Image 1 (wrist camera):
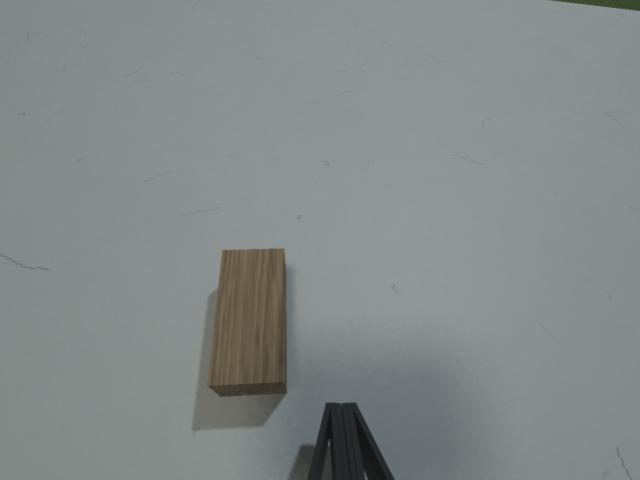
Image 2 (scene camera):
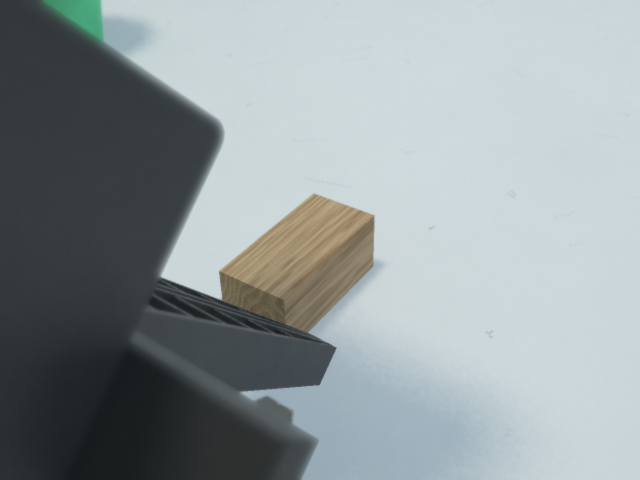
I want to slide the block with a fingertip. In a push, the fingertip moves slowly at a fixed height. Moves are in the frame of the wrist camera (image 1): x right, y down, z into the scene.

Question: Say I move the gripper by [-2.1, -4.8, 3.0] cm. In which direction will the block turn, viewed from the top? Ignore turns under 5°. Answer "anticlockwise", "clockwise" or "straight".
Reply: anticlockwise
